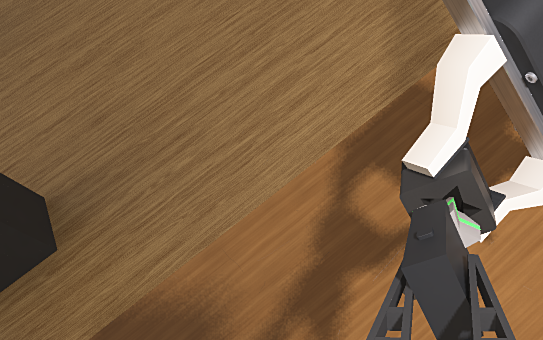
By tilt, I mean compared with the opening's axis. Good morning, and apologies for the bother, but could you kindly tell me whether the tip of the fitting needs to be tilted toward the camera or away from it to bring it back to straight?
Toward

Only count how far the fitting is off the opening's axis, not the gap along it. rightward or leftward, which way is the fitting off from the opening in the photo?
leftward

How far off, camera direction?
6.5 mm too close to the camera.

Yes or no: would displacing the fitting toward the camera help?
No

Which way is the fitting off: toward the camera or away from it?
Toward the camera, 6.5 mm.
